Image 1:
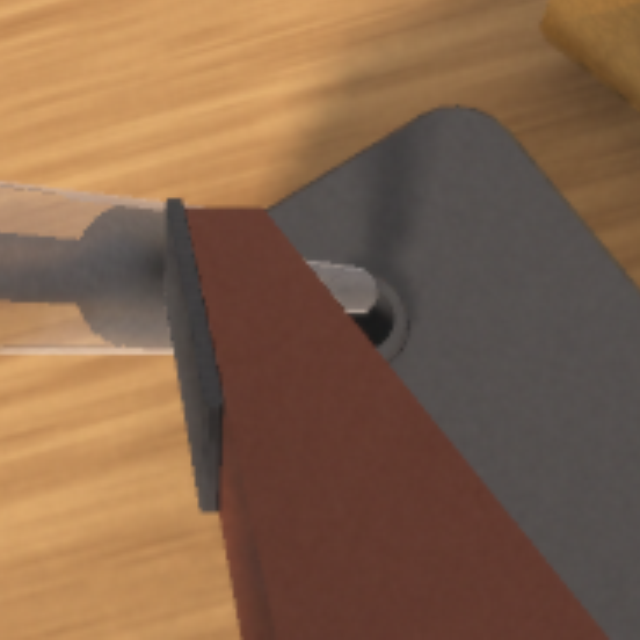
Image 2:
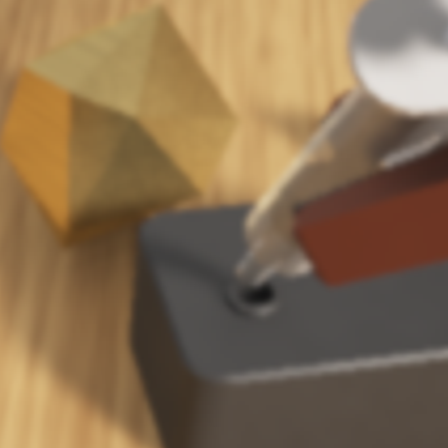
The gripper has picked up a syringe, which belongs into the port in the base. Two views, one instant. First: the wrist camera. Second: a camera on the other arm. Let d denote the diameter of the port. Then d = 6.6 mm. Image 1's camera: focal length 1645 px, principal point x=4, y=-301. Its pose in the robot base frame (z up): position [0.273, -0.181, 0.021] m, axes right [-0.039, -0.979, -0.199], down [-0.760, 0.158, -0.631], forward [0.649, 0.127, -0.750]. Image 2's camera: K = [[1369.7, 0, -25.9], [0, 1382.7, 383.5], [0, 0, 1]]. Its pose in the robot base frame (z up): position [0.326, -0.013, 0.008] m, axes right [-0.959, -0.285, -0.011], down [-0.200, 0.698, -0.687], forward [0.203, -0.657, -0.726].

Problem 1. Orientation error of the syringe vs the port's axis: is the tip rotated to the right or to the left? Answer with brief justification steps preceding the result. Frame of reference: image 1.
Tip at x=357, y=290
50 mm back along its center line: x=32, y=268
If it were straight, that would be at x=331, y=48
The difference has a component of 318.7 px to the left
At about 13.28 px/mm, that's 318.7 / 13.28 = 24.0 mm
Its upper end leans asin(24.0 / 50) = 29° that way, so its tip points to the right
Answer: Right
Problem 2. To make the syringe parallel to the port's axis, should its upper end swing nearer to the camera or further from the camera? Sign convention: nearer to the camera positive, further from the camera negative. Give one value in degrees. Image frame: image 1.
-17
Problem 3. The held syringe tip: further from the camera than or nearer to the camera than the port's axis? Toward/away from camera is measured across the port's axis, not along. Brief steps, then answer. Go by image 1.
Image 1: tip at x=357, y=290, port at x=360, y=316
Image 2: tip at x=249, y=274, port at x=254, y=291
Let g be the gap along the axis, d the offset away from image 1's camera, and s the offset to the right in image 1
s ≈ 0.0 mm
In image 1 it looks 2.4 mm out along the axis: 0.33 g + 0.94 d = 2.4
In image 2 it looks 2.7 mm out along the axis: 0.74 g + 0.07 d + 0.66 s = 2.7
Solving: g = 3.5 mm, d = 1.3 mm
Answer: Further
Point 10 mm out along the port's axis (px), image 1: x=356, y=279
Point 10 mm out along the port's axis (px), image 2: x=262, y=245
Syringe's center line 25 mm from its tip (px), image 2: x=293, y=228
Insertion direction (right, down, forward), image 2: [0.01, 0.69, 0.73]
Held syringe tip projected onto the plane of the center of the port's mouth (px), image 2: x=246, y=289
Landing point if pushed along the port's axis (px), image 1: x=358, y=302
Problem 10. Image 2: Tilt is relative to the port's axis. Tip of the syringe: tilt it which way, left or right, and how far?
12° to the right
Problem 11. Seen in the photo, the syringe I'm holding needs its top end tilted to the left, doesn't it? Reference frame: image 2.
Yes
